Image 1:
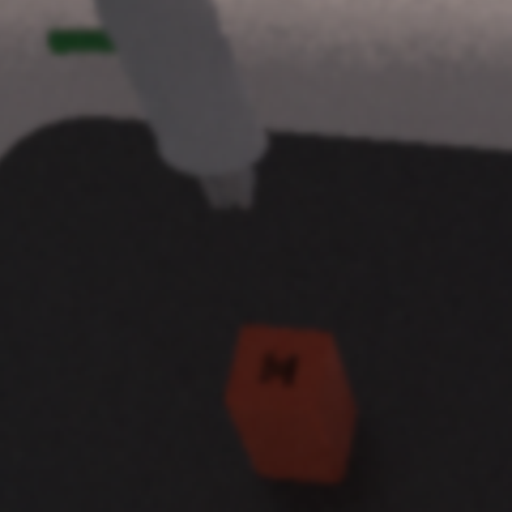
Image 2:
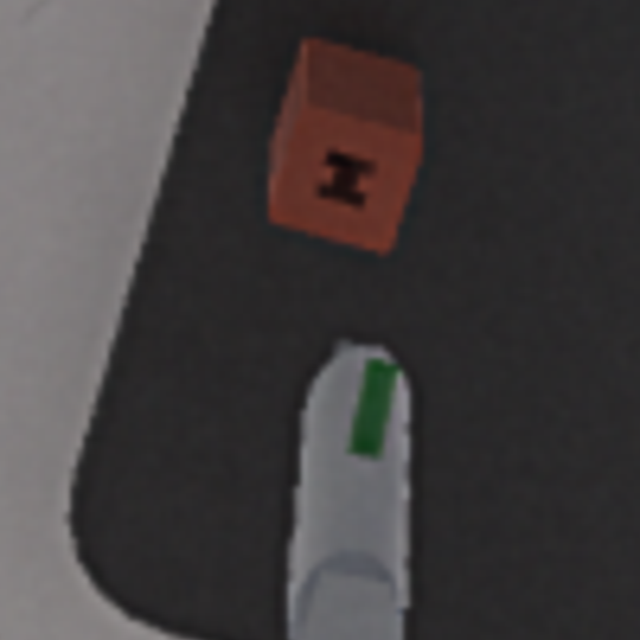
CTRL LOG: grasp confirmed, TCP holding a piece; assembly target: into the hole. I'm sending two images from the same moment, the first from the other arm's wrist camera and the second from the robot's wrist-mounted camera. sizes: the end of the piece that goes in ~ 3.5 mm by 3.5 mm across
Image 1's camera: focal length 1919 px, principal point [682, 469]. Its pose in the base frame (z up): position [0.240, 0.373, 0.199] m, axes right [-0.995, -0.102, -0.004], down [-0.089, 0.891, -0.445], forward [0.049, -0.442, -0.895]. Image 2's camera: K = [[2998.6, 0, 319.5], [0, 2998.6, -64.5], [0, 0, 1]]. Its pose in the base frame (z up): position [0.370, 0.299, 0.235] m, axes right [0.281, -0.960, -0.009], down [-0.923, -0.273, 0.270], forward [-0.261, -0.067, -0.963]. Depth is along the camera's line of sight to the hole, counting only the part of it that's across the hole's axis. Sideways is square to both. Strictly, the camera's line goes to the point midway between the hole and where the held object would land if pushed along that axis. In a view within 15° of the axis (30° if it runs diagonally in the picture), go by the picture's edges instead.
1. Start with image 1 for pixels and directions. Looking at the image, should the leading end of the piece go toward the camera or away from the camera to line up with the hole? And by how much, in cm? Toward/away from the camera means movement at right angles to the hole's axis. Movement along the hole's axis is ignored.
0.05 cm toward

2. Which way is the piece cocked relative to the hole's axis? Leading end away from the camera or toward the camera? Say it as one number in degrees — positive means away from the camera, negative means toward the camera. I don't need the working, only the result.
1

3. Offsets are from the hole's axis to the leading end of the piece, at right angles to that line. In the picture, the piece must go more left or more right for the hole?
More left

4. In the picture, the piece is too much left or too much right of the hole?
Too much right

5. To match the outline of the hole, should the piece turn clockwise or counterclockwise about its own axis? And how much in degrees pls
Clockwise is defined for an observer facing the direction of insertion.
Unclear from this view: probably between 30° clockwise and 2° counterclockwise. A closer look or another angle would help.

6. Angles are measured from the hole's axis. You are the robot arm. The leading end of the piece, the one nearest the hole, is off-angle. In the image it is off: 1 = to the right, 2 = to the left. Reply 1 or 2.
1

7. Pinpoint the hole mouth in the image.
[278, 368]

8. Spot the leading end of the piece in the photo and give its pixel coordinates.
[237, 199]

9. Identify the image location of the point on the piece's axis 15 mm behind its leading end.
[196, 104]

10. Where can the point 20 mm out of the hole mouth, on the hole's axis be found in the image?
[239, 268]

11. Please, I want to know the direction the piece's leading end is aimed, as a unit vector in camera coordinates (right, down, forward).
[0.02, 0.42, 0.91]

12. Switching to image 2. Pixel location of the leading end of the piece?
[359, 362]

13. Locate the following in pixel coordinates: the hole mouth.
[345, 179]

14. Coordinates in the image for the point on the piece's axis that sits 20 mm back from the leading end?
[352, 489]

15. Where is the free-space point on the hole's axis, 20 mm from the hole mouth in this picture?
[345, 278]

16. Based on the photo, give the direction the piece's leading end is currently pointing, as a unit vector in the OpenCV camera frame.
[0.03, -0.25, 0.97]

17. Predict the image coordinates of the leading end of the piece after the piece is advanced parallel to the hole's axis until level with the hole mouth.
[358, 203]

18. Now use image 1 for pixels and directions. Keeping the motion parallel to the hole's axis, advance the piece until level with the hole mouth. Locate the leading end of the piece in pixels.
[296, 358]
